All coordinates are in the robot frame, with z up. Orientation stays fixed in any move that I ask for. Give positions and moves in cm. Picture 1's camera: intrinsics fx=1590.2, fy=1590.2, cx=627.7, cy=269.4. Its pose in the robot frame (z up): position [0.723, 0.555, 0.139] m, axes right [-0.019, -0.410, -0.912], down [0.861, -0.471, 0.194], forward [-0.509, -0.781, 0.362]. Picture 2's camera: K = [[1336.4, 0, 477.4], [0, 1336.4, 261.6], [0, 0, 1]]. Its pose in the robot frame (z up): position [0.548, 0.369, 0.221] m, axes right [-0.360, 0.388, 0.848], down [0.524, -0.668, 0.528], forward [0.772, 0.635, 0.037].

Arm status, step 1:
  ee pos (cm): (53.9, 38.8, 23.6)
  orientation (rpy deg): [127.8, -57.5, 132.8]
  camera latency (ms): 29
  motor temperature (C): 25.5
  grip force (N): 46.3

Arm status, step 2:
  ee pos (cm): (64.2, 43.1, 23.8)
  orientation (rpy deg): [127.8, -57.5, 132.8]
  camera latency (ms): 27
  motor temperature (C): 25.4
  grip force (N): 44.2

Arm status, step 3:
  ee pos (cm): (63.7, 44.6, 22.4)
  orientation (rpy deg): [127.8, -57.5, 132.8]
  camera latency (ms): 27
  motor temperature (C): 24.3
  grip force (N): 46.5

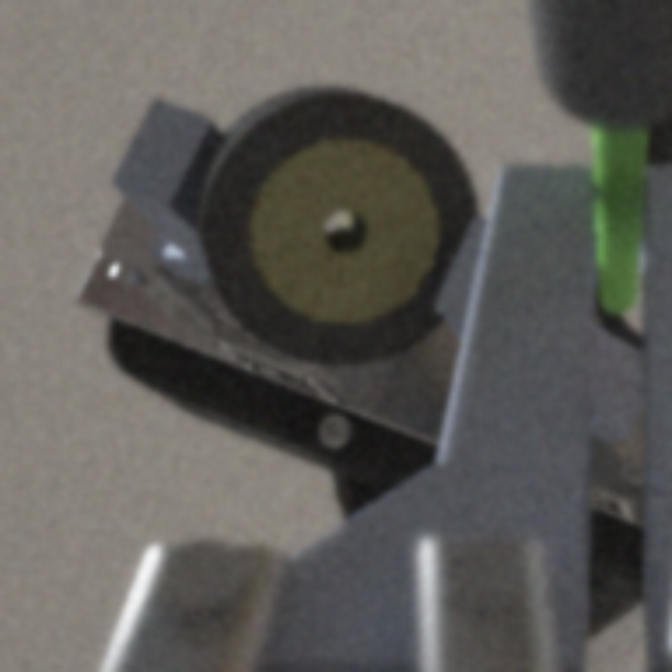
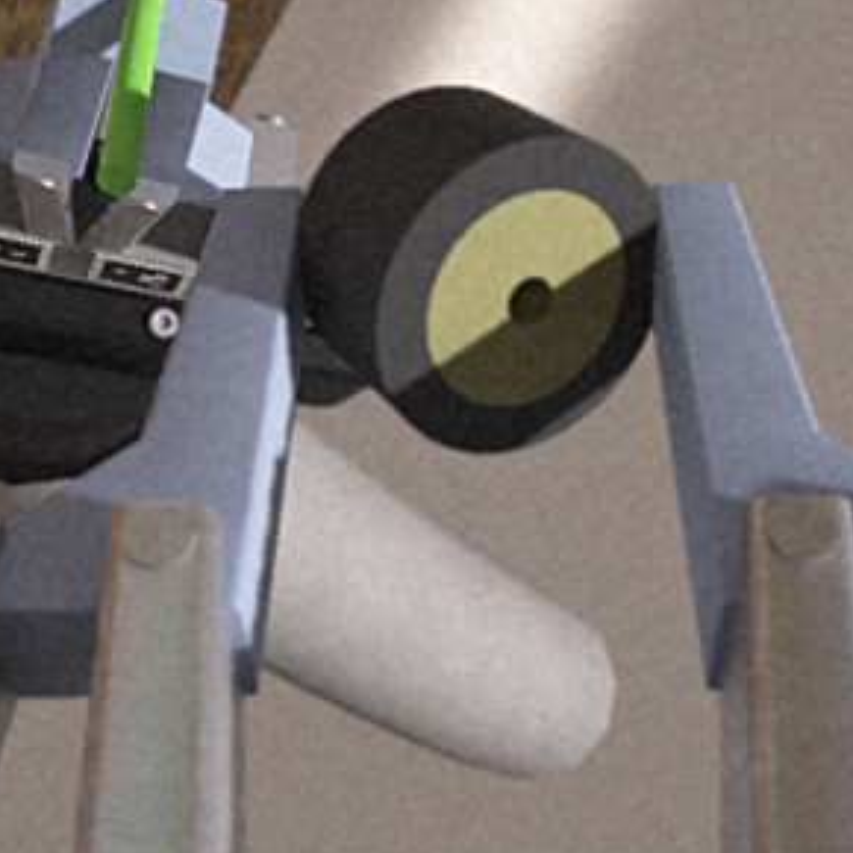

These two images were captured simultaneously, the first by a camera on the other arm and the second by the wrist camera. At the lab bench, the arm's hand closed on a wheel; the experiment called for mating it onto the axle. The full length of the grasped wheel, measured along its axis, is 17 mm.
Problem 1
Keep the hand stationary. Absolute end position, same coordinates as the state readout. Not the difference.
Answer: (63.7, 44.6, 22.4)
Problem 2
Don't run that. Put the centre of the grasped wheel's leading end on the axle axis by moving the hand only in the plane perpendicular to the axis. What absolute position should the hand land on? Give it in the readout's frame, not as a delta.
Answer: (64.4, 43.3, 20.0)
